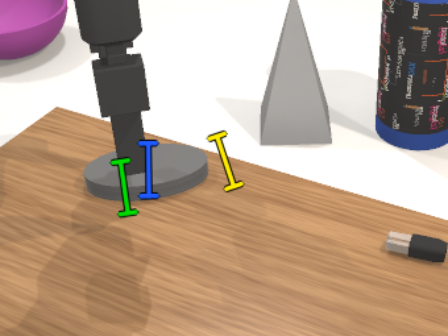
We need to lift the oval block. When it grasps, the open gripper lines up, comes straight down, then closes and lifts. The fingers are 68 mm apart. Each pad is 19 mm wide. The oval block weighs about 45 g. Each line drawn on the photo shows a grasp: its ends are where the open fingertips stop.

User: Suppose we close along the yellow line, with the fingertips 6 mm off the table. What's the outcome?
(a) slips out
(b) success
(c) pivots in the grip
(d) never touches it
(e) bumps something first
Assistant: d
